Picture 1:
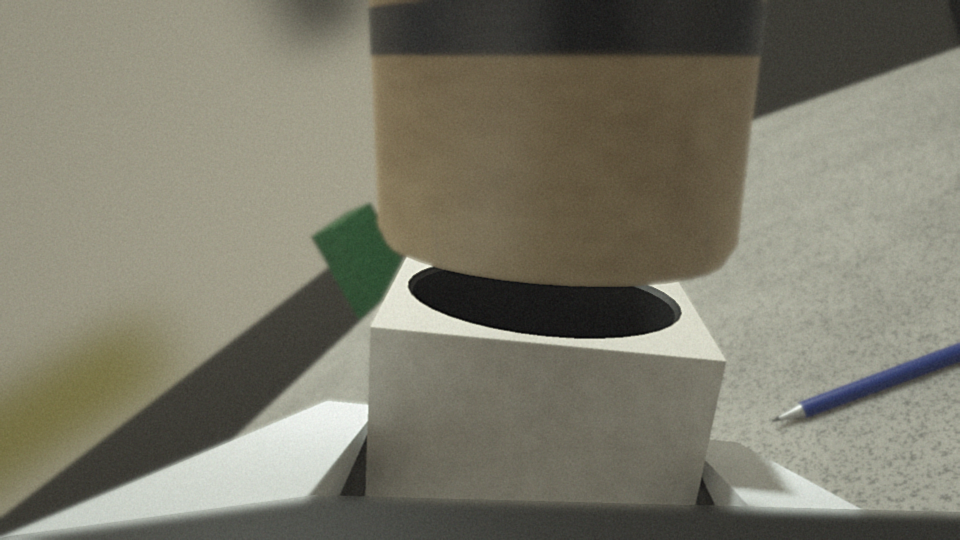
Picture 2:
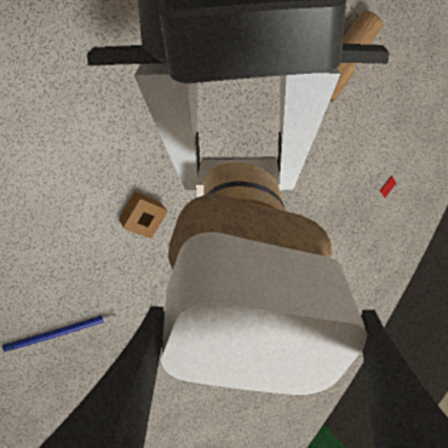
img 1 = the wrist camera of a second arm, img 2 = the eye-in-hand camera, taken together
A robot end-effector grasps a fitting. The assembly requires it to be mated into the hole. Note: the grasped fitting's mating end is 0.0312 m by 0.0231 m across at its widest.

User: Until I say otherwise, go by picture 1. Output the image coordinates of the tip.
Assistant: (547, 243)

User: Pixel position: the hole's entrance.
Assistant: (543, 293)

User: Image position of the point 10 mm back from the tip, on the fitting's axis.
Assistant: (550, 127)

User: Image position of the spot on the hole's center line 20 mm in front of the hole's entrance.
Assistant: (562, 126)

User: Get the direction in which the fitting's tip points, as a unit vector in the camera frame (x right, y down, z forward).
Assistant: [0.00, 0.96, 0.30]

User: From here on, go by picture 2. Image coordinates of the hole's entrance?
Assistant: (238, 212)

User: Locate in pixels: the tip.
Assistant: (241, 186)

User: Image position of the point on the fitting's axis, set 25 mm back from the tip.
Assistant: (246, 223)

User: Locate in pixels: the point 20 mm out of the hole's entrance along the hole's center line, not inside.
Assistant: (238, 239)

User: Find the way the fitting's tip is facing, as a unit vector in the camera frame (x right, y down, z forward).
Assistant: [-0.09, -0.44, 0.90]

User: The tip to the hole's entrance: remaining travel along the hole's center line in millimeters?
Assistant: 12 mm

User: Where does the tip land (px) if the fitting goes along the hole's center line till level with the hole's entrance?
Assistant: (241, 172)

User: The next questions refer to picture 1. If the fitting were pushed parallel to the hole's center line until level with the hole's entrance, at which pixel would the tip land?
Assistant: (532, 370)

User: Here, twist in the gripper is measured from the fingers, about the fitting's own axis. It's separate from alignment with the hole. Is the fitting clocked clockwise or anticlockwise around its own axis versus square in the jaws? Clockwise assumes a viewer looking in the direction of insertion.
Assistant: clockwise

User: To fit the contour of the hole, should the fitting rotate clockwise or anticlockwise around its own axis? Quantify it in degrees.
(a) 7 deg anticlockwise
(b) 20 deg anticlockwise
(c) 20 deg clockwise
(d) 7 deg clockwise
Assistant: b

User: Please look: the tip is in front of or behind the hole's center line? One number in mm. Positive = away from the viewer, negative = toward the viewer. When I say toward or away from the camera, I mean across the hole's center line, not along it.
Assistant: -20

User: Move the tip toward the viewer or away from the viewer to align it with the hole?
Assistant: away

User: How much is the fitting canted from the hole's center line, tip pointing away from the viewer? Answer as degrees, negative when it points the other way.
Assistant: -2

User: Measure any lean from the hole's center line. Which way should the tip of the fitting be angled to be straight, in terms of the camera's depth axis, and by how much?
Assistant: Away from the camera, 2°

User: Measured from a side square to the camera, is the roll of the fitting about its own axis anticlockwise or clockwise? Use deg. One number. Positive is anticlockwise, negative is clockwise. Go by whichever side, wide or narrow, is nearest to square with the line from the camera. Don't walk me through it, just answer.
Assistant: -18

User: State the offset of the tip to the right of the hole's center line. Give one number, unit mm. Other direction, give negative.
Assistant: 0

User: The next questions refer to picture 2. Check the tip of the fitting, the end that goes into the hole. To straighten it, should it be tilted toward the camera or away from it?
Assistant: Away from it

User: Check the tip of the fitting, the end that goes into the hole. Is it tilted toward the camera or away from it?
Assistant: Toward the camera
